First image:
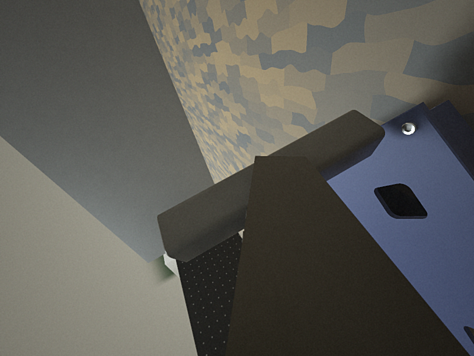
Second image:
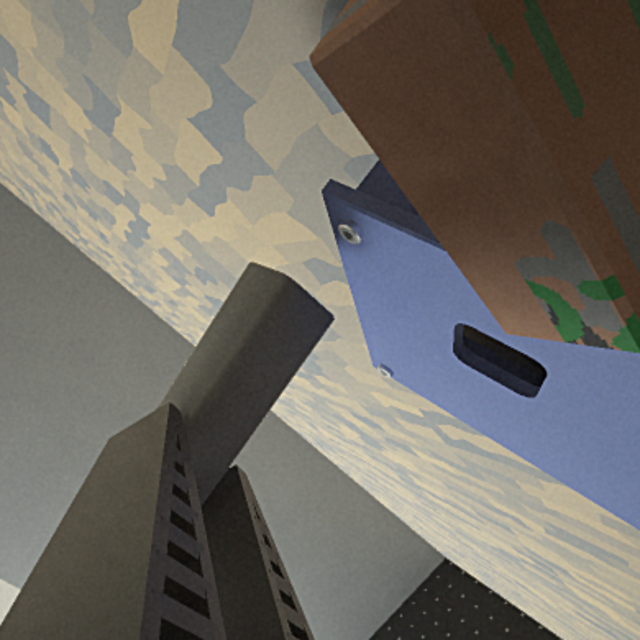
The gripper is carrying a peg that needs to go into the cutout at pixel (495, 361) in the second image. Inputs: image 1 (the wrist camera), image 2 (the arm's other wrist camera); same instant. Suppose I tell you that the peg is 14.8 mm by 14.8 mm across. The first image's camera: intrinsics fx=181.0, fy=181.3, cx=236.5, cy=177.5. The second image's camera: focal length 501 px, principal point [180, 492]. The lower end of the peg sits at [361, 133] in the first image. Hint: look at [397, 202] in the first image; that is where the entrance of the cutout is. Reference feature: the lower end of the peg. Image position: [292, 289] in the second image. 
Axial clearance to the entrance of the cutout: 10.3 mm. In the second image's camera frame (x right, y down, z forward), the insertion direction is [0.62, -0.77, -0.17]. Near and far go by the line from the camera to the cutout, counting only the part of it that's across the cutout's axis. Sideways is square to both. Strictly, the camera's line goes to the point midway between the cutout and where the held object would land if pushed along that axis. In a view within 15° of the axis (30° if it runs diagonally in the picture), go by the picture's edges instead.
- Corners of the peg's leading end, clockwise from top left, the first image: [352, 106], [389, 130], [369, 158], [340, 135]
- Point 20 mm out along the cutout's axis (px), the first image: [364, 225]
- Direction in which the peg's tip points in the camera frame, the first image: [0.87, -0.48, 0.09]
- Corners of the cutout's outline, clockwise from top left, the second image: [454, 317], [551, 367], [533, 402], [452, 357]
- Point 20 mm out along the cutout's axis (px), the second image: [413, 454]
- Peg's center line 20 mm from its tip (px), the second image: [229, 383]
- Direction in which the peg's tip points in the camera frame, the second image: [0.55, -0.79, -0.28]
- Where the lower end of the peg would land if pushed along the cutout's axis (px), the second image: [330, 240]
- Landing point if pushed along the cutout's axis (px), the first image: [380, 122]
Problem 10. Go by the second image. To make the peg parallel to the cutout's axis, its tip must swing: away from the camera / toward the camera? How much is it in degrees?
Away, 7°
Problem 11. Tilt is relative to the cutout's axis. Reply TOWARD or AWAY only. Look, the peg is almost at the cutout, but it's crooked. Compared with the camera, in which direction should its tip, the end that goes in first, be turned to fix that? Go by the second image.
AWAY
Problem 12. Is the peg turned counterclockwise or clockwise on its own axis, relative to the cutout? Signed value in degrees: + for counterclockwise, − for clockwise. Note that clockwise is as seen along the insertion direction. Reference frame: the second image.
25
